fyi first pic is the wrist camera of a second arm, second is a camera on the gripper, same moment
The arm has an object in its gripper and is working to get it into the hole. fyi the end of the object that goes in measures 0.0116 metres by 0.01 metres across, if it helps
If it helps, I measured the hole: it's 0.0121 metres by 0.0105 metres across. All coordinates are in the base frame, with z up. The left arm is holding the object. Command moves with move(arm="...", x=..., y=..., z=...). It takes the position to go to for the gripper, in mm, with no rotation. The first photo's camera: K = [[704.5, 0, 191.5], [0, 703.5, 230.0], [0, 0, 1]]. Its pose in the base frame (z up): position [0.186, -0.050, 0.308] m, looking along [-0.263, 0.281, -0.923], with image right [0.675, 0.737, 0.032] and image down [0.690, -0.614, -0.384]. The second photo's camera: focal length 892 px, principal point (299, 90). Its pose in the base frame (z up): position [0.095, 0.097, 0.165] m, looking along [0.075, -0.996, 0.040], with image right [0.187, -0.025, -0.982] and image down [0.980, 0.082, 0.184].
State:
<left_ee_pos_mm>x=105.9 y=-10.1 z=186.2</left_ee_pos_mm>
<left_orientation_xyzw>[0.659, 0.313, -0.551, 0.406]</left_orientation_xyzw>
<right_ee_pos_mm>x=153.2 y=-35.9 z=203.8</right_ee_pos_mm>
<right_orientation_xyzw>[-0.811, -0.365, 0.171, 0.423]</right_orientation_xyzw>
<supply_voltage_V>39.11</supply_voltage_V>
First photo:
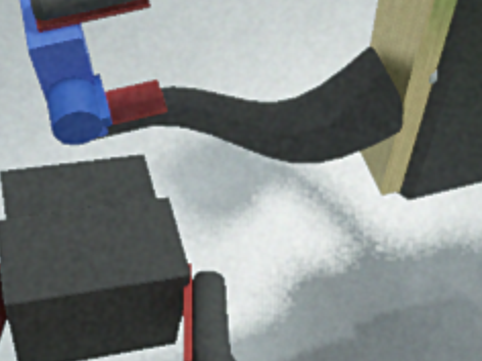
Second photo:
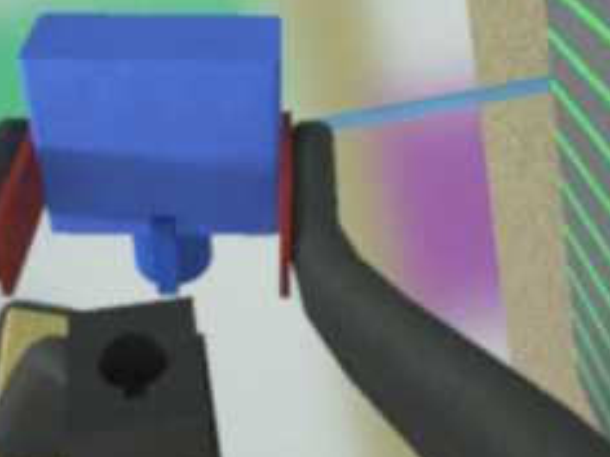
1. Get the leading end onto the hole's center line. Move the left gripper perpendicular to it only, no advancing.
move(arm="left", x=103.3, y=-12.0, z=193.5)

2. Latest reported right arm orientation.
[-0.811, -0.365, 0.171, 0.423]
